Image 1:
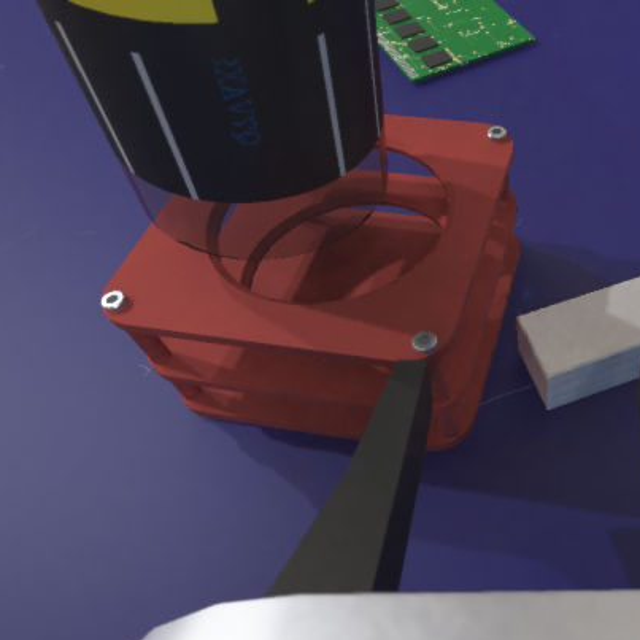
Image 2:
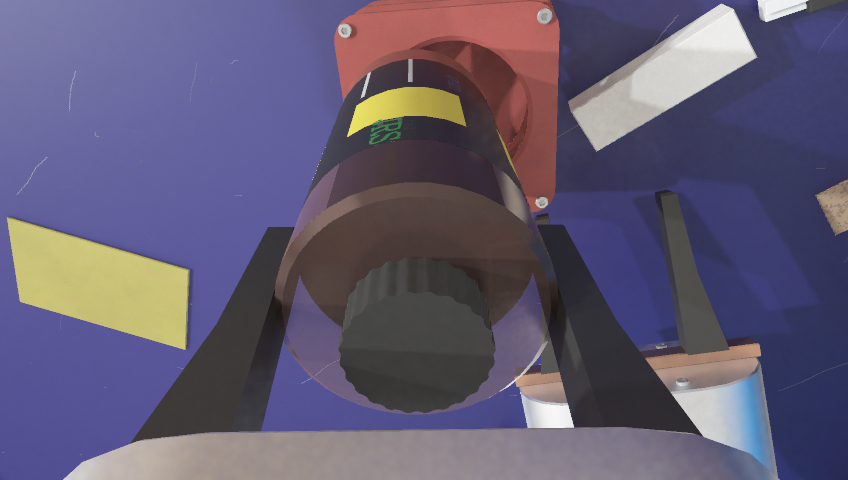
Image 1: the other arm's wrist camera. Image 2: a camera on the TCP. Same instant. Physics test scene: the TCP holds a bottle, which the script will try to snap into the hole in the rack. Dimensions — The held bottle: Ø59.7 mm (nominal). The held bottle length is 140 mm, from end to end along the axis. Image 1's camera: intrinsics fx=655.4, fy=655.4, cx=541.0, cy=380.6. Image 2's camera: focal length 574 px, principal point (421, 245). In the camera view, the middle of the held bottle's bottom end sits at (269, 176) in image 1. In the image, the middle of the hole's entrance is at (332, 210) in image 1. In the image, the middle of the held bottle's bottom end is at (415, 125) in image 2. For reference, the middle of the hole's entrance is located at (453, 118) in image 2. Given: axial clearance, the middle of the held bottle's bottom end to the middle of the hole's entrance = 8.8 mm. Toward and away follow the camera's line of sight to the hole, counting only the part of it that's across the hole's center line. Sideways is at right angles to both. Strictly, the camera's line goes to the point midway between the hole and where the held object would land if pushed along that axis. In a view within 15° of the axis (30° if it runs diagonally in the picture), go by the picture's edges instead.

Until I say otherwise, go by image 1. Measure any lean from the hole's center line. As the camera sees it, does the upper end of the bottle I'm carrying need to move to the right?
No
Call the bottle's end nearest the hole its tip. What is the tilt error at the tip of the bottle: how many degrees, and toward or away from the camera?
6° away from the camera
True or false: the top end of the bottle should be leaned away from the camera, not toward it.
True
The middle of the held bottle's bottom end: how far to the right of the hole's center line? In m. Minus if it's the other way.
-0.0114
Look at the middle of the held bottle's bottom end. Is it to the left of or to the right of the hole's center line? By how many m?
left, 0.0114 m
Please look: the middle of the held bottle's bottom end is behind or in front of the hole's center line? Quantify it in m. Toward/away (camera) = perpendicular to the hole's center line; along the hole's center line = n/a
behind, 0.0089 m
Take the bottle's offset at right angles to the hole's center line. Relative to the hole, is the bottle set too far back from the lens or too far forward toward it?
Too far back from the lens, 8.9 mm.
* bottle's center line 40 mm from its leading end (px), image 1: (225, 22)
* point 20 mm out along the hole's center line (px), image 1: (307, 145)
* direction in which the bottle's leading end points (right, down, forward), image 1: [-0.13, 0.52, 0.84]
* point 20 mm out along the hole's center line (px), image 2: (448, 134)
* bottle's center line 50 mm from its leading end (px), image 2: (415, 172)
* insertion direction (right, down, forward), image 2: [0.14, -0.50, 0.86]
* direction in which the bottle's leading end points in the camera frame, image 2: [-0.01, -0.50, 0.87]
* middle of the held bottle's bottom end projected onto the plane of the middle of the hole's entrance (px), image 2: (418, 118)
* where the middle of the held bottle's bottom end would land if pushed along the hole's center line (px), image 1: (281, 203)
